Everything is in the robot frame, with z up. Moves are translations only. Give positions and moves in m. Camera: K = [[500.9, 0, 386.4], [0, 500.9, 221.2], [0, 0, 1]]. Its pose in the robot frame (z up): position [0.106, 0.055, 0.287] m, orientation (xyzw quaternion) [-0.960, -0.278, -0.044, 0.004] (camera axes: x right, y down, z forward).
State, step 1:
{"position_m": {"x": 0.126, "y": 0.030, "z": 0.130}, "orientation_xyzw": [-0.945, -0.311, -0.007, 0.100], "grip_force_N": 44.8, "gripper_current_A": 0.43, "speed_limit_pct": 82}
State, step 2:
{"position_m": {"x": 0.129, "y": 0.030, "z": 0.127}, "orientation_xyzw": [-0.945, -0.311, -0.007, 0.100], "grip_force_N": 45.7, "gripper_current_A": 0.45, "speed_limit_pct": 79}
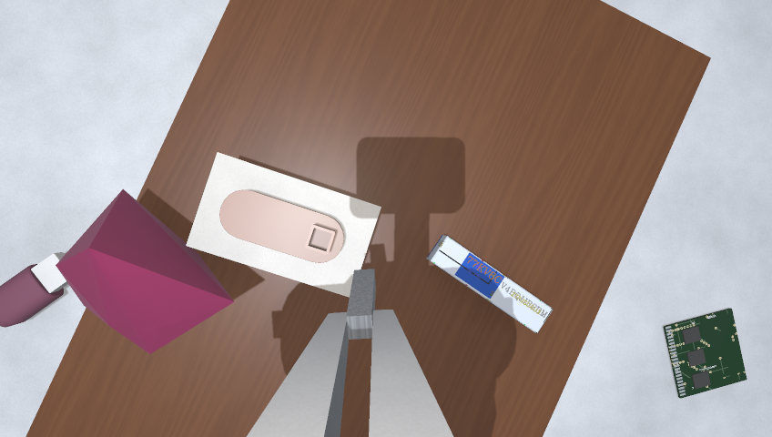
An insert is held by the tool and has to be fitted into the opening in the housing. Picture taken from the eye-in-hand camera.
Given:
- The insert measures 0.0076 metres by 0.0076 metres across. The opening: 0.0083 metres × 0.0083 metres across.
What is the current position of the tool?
{"x": 0.129, "y": 0.030, "z": 0.127}
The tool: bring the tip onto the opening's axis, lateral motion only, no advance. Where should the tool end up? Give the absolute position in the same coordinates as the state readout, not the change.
{"x": 0.107, "y": 0.031, "z": 0.127}
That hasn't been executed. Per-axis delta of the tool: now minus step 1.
{"x": 0.003, "y": 0.000, "z": -0.003}
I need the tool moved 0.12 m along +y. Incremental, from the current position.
{"x": 0.000, "y": 0.120, "z": 0.000}
